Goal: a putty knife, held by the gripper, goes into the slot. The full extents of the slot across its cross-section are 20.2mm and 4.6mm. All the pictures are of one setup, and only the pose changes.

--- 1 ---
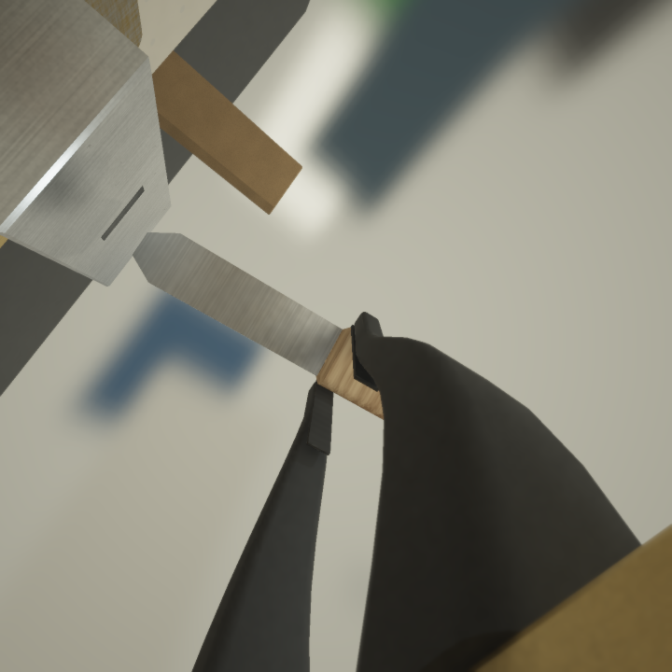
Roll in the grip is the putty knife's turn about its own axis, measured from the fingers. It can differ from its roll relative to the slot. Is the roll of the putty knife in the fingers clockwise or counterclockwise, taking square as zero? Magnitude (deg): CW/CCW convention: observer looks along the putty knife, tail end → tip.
clockwise, 28 degrees

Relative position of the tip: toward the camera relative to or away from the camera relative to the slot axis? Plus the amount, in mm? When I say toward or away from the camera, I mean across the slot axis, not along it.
toward, 5 mm

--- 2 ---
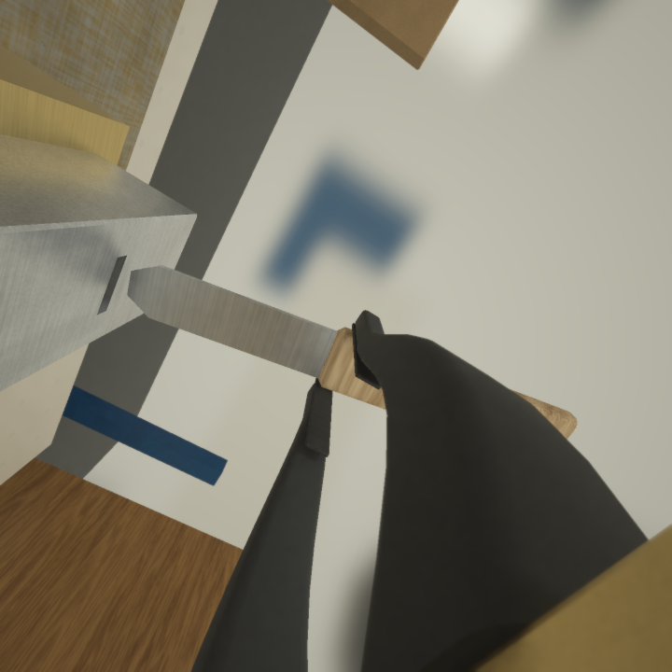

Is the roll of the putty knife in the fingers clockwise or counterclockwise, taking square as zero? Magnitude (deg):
0 degrees

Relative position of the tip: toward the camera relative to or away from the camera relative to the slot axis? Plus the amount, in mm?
away, 4 mm

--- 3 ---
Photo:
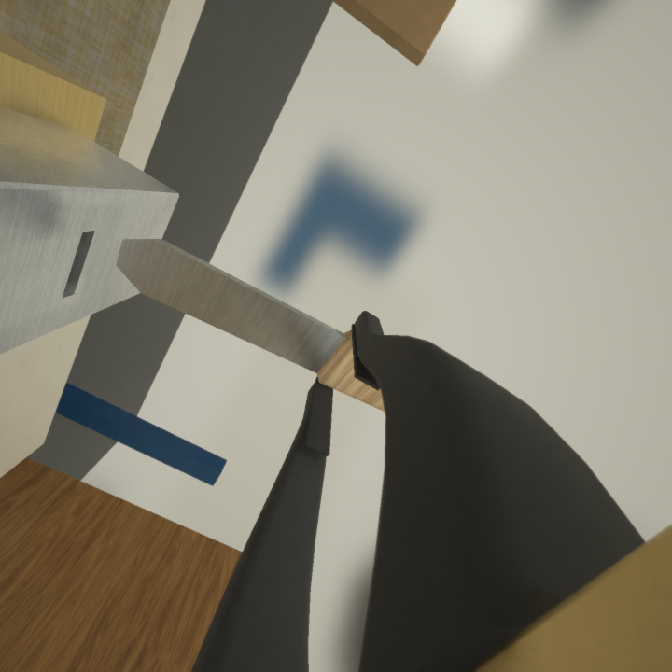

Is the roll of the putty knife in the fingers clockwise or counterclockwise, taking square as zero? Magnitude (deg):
counterclockwise, 11 degrees

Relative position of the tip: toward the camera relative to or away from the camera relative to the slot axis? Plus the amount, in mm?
toward, 4 mm

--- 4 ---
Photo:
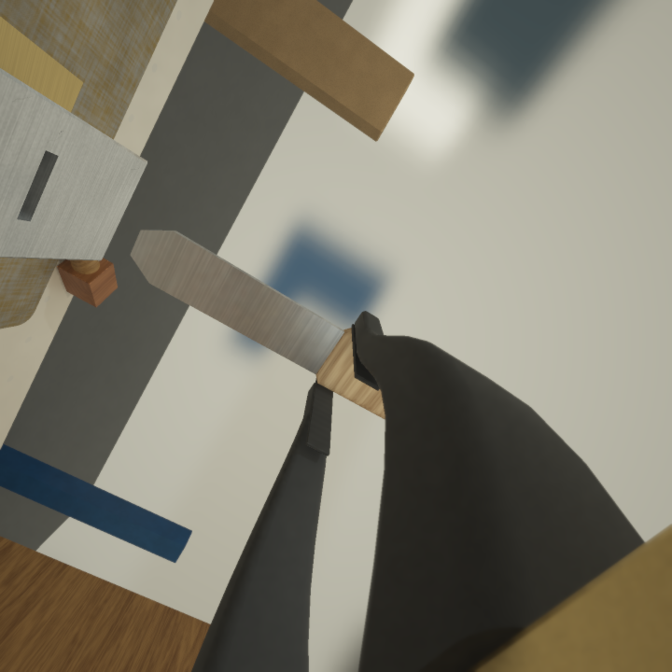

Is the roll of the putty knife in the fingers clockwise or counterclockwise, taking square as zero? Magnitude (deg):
clockwise, 3 degrees

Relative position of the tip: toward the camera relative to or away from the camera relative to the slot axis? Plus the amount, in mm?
away, 2 mm

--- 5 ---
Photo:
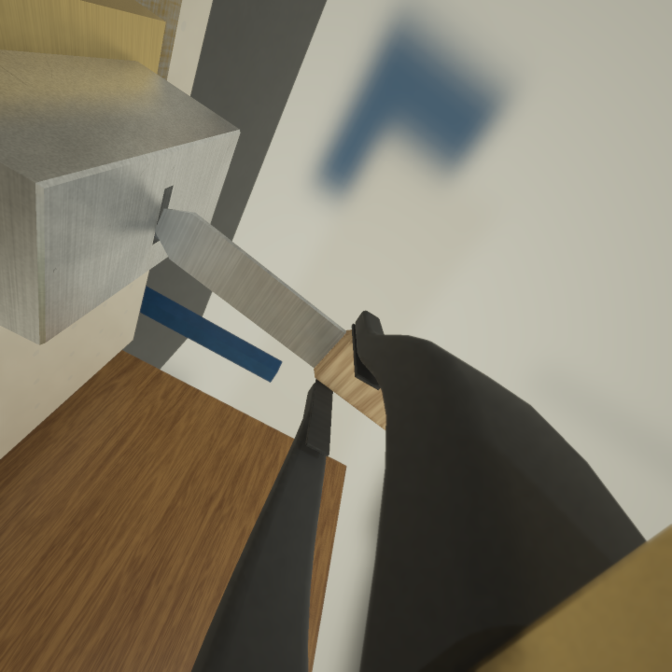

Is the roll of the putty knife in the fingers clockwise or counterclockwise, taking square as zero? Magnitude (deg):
counterclockwise, 10 degrees

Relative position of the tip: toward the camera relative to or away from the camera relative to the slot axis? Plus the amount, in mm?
toward, 2 mm

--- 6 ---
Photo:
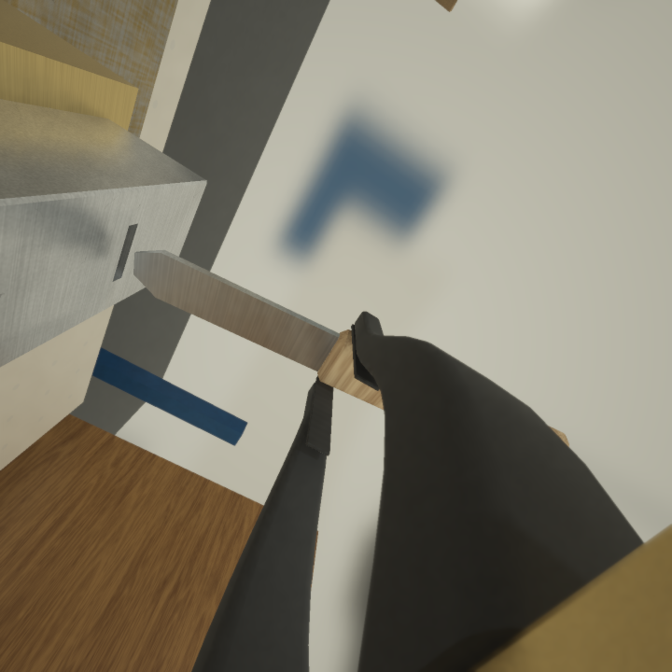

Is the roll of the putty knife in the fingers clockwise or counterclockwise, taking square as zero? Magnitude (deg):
counterclockwise, 19 degrees

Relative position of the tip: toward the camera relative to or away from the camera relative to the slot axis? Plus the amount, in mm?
toward, 2 mm

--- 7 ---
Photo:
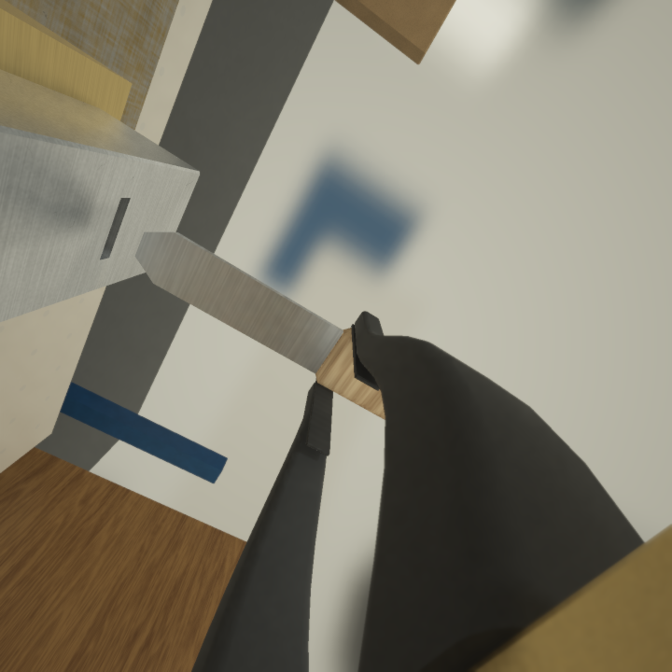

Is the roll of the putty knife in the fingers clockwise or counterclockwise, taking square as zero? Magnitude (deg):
0 degrees

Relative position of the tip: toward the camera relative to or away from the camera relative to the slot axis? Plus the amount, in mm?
0 mm

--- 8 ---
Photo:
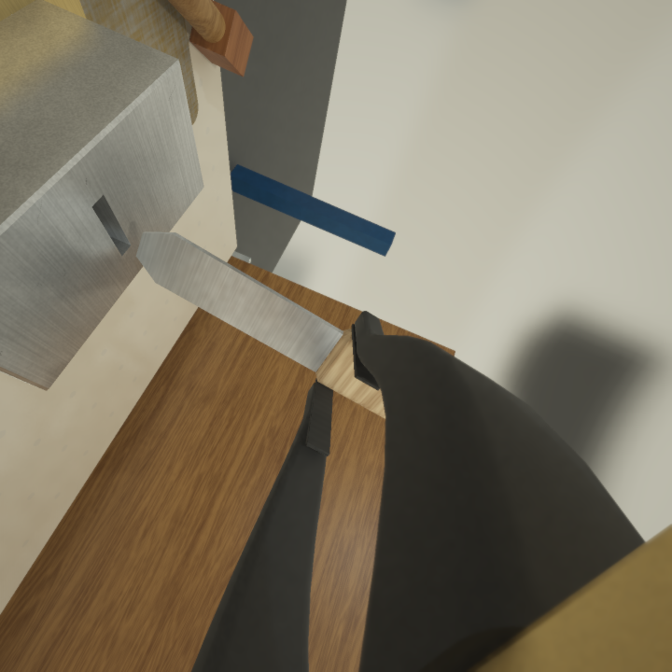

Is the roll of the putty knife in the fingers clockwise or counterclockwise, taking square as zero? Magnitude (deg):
counterclockwise, 8 degrees

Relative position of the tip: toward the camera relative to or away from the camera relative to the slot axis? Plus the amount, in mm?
away, 8 mm
